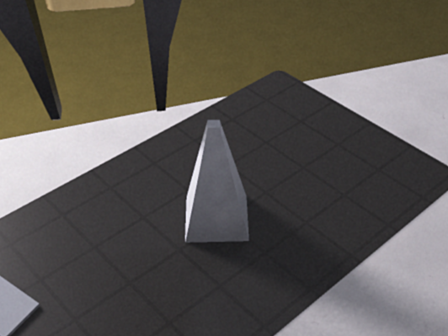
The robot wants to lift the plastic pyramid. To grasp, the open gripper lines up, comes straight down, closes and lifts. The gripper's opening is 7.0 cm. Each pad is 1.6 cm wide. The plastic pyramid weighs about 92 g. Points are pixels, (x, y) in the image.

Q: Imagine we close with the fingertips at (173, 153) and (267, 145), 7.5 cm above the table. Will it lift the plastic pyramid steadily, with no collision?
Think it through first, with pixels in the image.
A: Way in: clear.
The fingers overlap it by 2.3 cm from their tips.
Width at the pads: 1.9 cm
Once gripped, the pads press on it about 10° from head-on.
Weight: about 92 g
Center of mass: (216, 193), 0.1 cm horizontally from the middle of where it's gripped
The pads can hold that.
Answer: Yes.
